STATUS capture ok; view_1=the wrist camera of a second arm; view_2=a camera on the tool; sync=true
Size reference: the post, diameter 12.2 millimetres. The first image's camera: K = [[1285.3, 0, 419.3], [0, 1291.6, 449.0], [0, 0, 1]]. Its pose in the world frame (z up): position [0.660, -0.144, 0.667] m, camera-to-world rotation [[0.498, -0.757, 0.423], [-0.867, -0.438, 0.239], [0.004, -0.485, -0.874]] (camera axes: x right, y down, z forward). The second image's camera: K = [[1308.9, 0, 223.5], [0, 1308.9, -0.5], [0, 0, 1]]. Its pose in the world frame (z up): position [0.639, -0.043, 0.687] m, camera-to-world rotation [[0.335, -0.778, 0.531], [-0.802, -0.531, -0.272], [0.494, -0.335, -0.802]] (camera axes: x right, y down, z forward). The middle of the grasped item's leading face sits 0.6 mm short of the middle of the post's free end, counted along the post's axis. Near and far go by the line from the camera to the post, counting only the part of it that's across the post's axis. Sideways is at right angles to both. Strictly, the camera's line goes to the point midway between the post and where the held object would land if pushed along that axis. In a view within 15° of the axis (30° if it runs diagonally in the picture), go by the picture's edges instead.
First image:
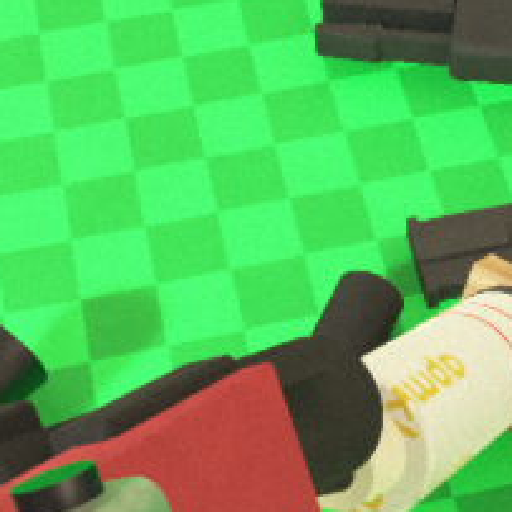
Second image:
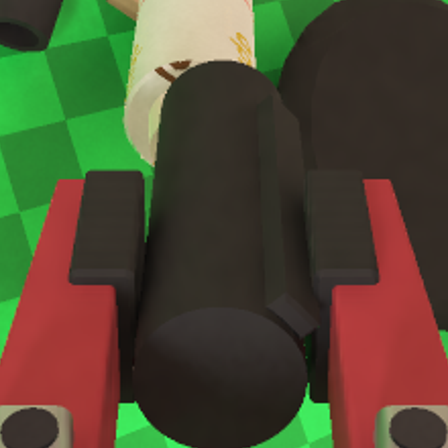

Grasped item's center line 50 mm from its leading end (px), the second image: [220, 346]
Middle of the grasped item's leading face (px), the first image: [320, 406]
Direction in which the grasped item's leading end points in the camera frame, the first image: [0.44, -0.26, 0.86]
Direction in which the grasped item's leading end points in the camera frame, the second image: [0.00, -0.37, 0.93]
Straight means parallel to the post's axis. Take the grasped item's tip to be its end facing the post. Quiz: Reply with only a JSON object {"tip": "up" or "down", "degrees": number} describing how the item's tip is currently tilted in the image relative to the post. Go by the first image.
{"tip": "down", "degrees": 3}
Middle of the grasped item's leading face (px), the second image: [222, 115]
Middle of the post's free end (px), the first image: [311, 482]
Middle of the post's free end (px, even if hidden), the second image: [188, 168]
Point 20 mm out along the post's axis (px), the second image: [183, 256]
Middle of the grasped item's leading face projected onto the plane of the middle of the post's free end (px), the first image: [323, 405]
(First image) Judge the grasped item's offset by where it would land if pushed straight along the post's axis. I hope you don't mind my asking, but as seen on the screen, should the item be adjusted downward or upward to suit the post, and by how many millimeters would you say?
Downward, 6.7 mm
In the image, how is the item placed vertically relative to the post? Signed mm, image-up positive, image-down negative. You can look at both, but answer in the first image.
+6.7 mm
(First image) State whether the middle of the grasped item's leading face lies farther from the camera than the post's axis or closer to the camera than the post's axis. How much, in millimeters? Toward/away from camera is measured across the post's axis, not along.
Closer, 7.2 mm
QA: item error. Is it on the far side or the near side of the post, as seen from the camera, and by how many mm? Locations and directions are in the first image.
Near side, 7.2 mm
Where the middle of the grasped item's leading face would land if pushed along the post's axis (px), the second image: [222, 113]
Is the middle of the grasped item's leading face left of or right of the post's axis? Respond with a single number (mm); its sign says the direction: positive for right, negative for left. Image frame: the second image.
4.4
